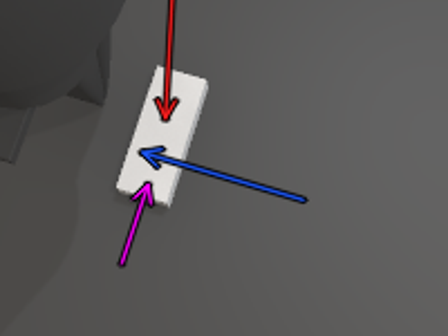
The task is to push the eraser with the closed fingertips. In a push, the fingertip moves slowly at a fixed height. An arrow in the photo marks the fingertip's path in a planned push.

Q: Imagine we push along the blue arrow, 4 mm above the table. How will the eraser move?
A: It slides, and turns clockwise by about 40° (seen from above).
